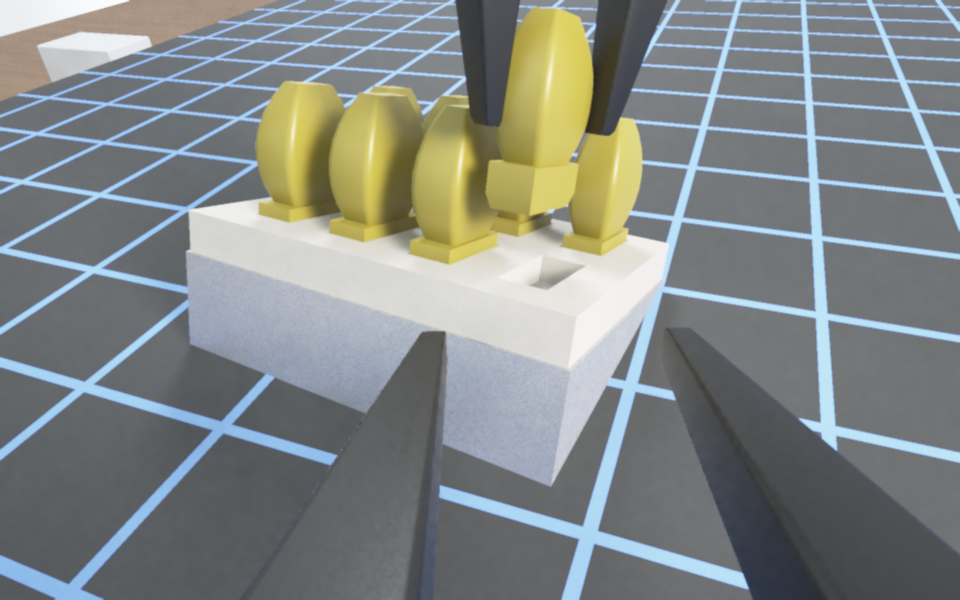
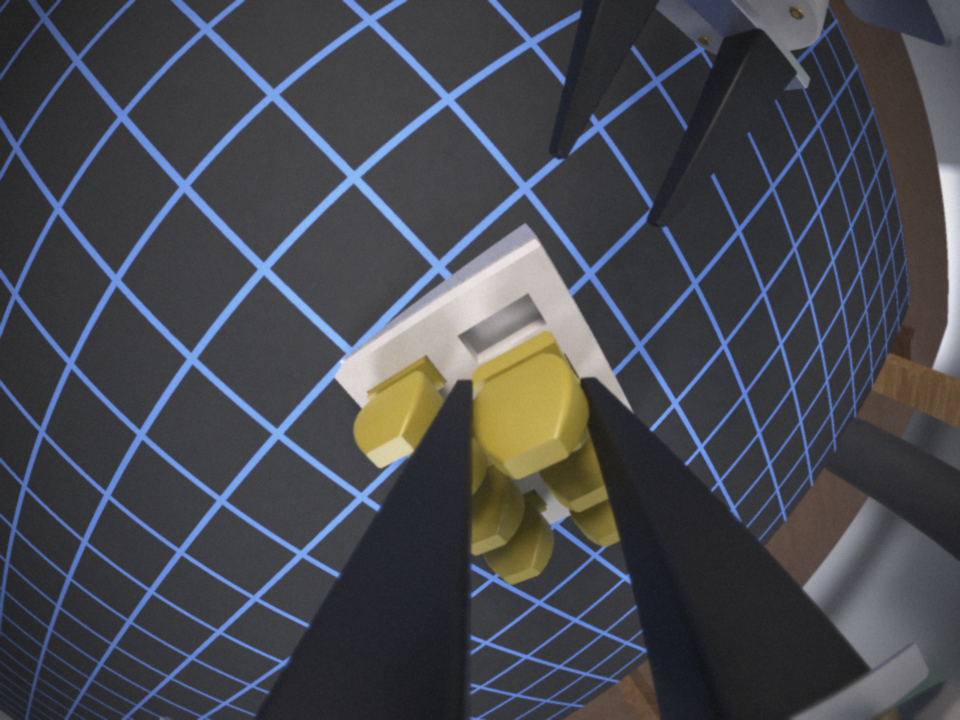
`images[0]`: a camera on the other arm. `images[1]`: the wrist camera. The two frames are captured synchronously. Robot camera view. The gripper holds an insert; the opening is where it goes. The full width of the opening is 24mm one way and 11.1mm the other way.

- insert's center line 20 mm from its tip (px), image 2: (526, 404)
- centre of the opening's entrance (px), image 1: (544, 271)
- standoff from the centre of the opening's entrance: 13.5 mm
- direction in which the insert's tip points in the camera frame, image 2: [0.00, -0.48, 0.88]
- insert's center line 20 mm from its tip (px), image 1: (543, 109)

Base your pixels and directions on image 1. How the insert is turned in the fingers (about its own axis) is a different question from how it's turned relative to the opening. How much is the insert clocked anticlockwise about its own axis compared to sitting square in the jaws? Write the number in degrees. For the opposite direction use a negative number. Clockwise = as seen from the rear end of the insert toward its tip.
31
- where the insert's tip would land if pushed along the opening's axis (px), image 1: (522, 267)
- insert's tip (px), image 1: (530, 206)

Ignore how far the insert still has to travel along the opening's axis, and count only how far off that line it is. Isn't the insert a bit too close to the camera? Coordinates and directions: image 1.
No

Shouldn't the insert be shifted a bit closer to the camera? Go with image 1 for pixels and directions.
Yes
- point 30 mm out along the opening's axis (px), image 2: (511, 381)
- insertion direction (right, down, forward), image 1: [-0.11, 0.94, 0.33]

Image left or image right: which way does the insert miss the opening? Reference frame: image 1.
Image left
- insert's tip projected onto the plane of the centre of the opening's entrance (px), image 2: (514, 340)

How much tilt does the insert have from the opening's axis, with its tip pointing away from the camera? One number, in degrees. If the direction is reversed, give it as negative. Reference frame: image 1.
-2
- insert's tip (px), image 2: (519, 361)

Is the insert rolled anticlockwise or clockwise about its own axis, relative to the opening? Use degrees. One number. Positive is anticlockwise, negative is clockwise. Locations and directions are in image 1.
-1
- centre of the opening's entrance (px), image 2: (502, 329)
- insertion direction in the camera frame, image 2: [-0.02, -0.46, 0.89]
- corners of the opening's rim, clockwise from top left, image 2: (457, 335), (528, 293), (547, 323), (477, 363)
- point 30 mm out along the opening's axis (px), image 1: (565, 130)
